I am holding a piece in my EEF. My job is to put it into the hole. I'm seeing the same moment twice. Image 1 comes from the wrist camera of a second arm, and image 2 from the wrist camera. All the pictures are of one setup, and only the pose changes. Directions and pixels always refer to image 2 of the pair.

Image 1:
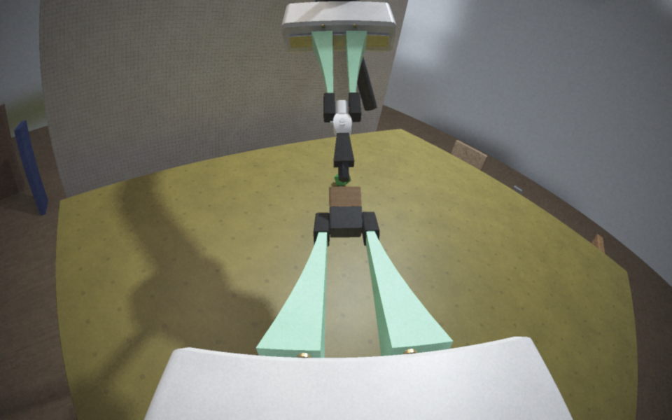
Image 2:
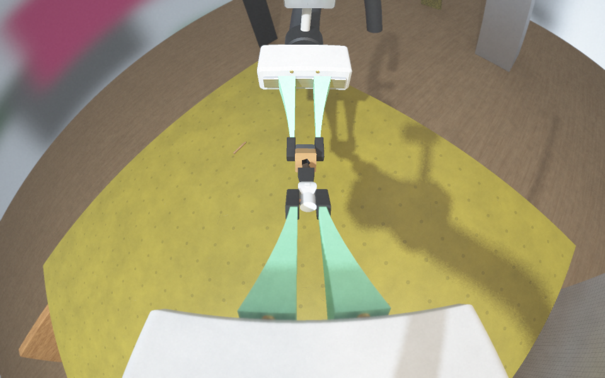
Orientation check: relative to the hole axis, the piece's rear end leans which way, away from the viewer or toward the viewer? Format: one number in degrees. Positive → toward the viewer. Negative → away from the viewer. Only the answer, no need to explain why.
0

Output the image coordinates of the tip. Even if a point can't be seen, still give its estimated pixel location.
(305, 166)

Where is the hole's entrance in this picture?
(305, 162)

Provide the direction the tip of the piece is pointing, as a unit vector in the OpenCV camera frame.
[-0.01, -0.45, 0.89]

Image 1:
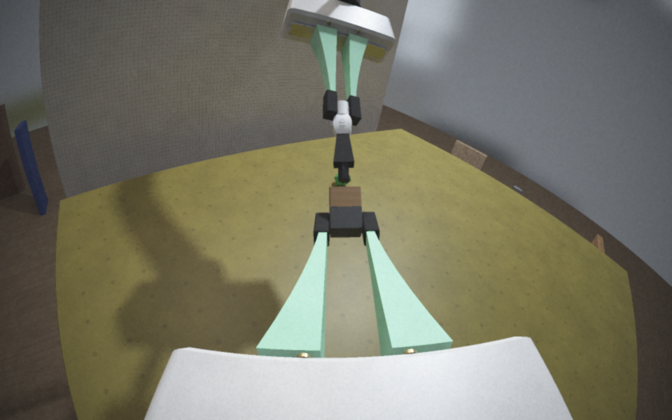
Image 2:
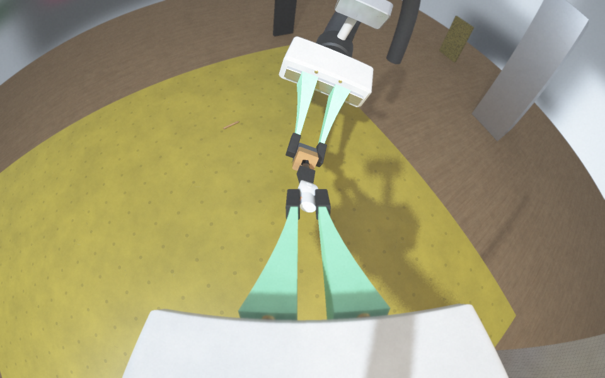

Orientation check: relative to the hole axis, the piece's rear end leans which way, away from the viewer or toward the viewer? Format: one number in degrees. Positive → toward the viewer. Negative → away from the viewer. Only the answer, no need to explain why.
0

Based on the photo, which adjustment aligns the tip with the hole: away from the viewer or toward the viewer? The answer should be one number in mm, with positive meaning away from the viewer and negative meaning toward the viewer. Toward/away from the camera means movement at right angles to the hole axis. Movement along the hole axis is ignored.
0.3

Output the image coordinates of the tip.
(305, 166)

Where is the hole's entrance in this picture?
(305, 163)

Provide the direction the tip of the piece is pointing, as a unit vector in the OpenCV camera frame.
[-0.01, -0.45, 0.89]
